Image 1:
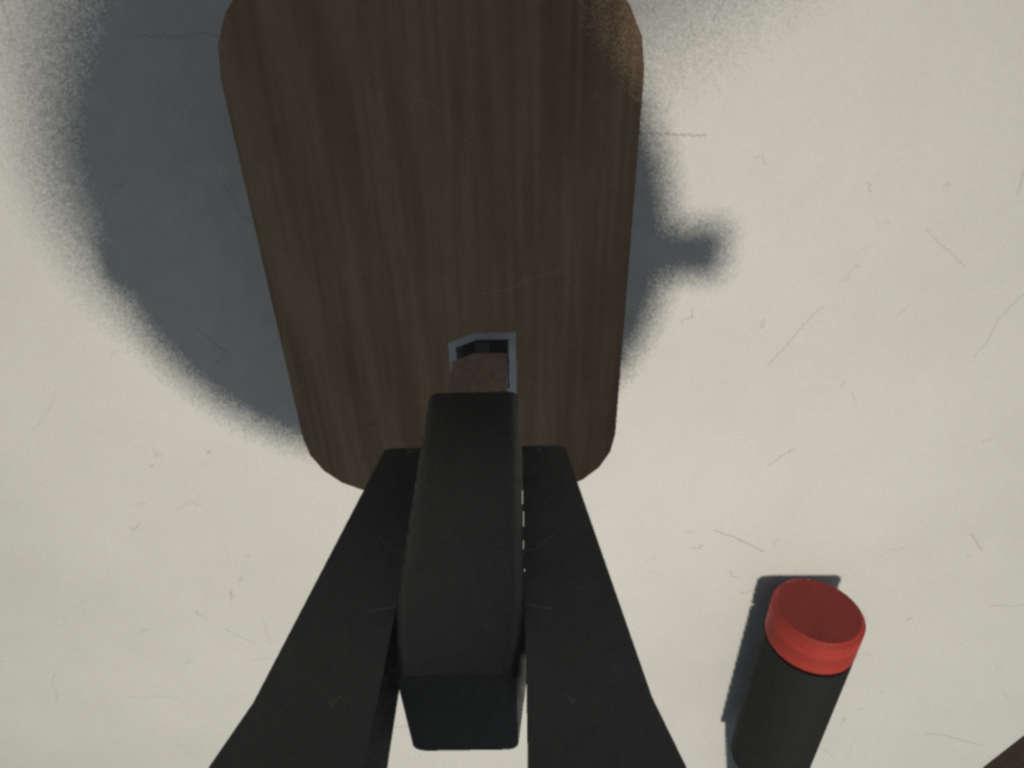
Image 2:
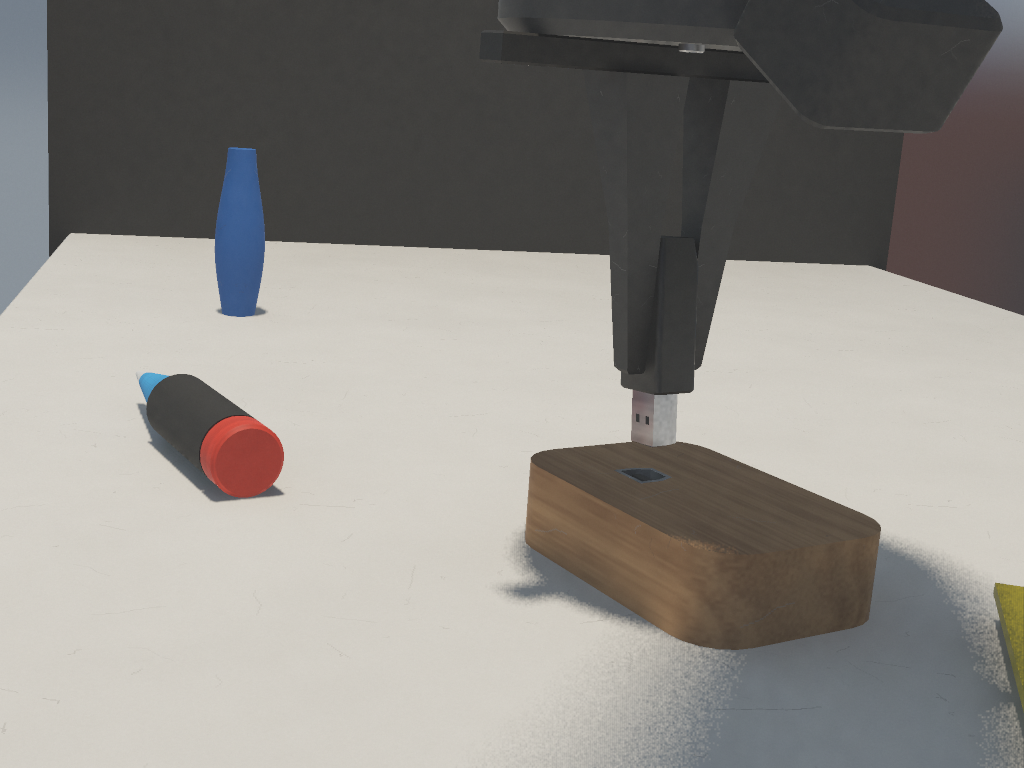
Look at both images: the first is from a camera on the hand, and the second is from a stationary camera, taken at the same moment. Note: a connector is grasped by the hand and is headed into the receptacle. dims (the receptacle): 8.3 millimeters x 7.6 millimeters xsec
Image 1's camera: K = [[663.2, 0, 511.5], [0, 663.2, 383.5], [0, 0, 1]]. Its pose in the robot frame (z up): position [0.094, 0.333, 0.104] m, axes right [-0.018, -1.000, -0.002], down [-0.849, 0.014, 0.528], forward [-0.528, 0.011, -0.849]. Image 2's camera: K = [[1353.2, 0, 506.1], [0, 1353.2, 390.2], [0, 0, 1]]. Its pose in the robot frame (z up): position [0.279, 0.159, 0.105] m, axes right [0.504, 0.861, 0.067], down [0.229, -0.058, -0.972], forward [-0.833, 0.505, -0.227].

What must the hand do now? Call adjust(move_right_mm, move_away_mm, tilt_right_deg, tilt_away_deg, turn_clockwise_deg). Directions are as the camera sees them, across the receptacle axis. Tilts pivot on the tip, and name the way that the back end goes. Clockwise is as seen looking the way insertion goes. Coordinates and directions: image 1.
adjust(0.2, 2.8, -1, -5, 0)

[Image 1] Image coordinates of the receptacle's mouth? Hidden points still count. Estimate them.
(483, 364)

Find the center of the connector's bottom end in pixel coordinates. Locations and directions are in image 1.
(480, 376)

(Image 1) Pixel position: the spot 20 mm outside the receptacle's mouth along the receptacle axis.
(476, 446)

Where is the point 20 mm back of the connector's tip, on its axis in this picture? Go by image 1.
(474, 484)

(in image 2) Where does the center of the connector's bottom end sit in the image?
(654, 443)

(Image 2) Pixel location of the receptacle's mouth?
(644, 474)

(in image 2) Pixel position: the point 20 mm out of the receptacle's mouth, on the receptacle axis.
(652, 388)

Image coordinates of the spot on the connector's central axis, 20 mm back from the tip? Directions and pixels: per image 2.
(657, 353)

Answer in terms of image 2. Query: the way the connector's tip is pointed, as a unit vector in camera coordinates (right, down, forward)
[-0.02, 0.99, 0.15]

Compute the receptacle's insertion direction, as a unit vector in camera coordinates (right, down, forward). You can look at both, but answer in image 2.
[-0.07, 0.97, 0.23]

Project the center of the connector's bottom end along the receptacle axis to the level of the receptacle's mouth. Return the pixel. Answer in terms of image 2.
(651, 478)

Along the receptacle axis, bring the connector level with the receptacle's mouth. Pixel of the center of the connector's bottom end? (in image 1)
(483, 347)
